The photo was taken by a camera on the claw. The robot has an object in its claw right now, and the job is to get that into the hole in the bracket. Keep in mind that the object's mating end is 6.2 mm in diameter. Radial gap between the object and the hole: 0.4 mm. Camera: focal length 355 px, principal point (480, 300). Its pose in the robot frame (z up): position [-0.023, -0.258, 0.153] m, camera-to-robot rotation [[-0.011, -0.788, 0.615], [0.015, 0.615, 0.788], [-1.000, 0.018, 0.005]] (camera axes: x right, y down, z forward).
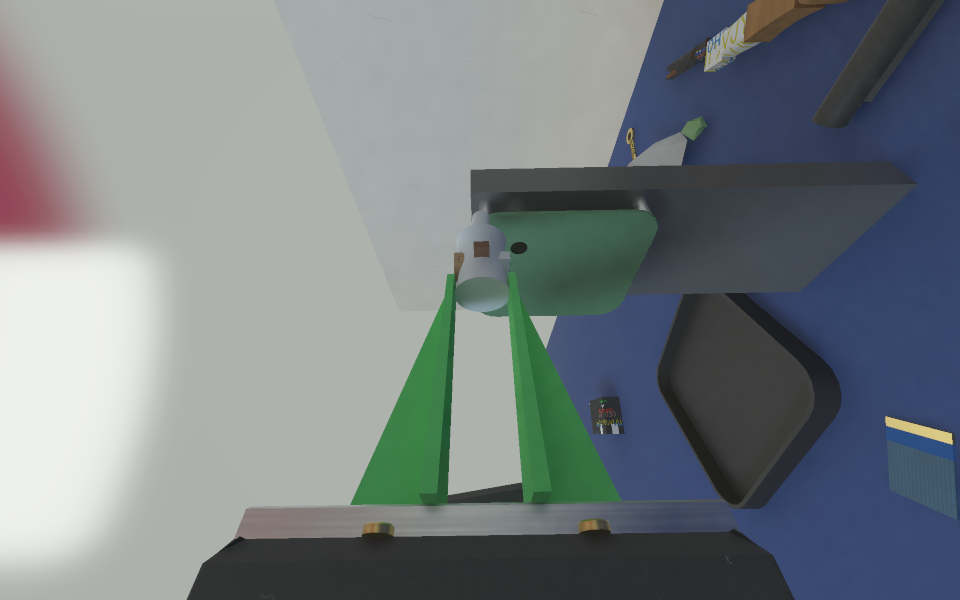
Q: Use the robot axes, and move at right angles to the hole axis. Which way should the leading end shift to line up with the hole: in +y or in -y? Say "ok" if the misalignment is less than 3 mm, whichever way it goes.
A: +y

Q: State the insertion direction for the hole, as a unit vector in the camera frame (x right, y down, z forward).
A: [-0.01, -0.79, 0.62]

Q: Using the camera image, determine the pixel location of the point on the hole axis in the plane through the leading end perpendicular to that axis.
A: (519, 255)

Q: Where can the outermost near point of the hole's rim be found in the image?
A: (518, 241)

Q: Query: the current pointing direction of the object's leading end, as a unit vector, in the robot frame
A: [1.00, 0.00, 0.00]

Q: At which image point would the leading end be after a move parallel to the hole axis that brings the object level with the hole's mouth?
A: (480, 209)

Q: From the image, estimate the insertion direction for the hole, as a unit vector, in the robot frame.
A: [1.00, 0.00, 0.00]

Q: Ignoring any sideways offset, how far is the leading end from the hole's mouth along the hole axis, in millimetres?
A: 4.6 mm

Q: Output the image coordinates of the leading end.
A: (480, 217)

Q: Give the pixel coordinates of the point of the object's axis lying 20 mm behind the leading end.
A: (481, 256)

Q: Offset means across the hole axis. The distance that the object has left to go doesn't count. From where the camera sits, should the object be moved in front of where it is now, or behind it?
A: behind

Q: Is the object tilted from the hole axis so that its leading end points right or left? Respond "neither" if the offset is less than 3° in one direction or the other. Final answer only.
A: neither

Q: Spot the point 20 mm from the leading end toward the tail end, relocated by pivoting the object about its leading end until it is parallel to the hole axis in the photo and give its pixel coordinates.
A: (481, 256)

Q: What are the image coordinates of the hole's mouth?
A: (519, 248)

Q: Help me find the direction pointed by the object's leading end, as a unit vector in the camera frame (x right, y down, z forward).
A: [-0.01, -0.79, 0.62]

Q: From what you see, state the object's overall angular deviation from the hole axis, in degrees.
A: 0
